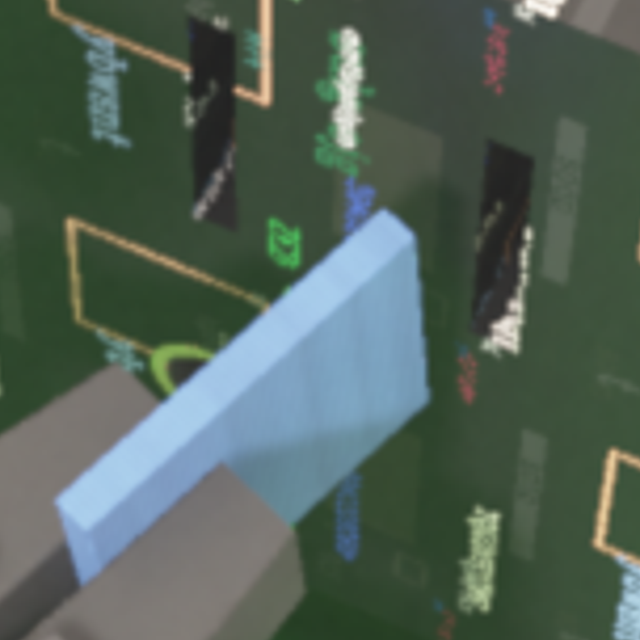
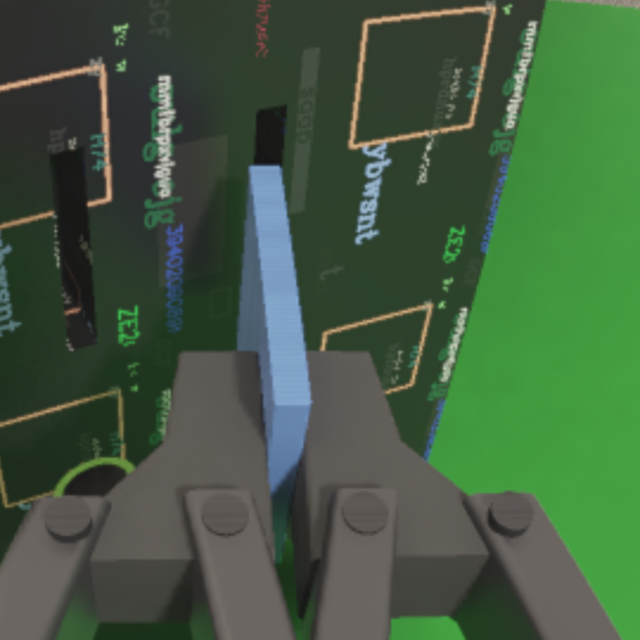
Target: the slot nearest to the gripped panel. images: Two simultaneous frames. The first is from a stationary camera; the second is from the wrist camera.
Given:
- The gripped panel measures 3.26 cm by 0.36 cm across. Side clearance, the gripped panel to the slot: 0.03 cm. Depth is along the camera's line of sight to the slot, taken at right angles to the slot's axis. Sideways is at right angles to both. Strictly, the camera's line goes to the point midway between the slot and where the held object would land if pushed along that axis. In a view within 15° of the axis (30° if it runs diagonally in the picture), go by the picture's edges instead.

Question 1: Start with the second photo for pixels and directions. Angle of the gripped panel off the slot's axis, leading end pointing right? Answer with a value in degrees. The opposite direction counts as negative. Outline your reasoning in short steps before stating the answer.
Leading end at x=256, y=260
30 mm back along its center line: x=274, y=449
If it were straight, that would be at x=367, y=421
The difference has a component of 91.8 px left
At about 8.8 px/mm, that's 91.8 / 8.8 = 10.4 mm
Its back end leans asin(10.4 / 30) = 20° that way, so its leading end points right
So: 20
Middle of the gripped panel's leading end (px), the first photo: x=407, y=307
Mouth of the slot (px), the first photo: x=501, y=248
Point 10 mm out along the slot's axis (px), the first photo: x=451, y=342
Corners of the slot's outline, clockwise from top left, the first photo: x=486, y=137, x=535, y=157, x=514, y=351, x=469, y=332
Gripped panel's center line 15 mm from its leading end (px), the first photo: x=278, y=423
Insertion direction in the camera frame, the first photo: [0.42, -0.78, 0.46]
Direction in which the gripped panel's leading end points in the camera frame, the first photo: [0.72, -0.64, 0.28]
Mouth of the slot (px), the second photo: x=264, y=210
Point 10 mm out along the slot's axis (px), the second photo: x=298, y=254
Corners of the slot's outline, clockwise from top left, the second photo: x=256, y=110, x=287, y=104, x=271, y=297, x=244, y=304
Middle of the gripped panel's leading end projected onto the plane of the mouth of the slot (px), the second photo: x=231, y=225
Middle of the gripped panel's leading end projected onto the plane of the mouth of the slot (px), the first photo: x=447, y=233
